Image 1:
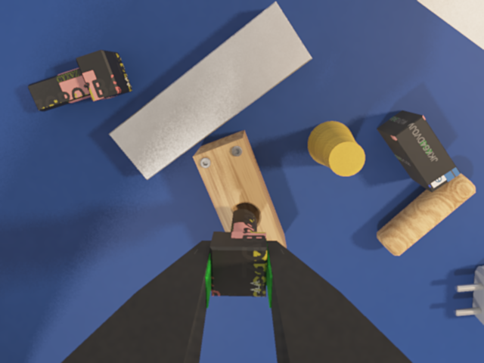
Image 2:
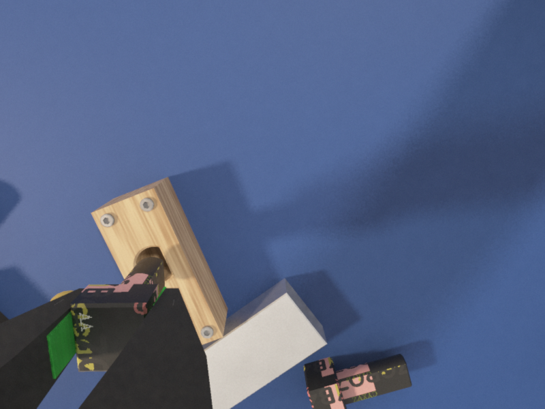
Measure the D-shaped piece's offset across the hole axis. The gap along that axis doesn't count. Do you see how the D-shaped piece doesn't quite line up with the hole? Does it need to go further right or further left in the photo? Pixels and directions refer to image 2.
It needs to go further left.
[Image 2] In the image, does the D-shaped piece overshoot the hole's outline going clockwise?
Yes.
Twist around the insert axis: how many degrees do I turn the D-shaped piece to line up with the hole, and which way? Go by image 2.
21°, counterclockwise
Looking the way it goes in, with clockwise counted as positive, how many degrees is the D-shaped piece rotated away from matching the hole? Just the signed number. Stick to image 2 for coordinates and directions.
+21
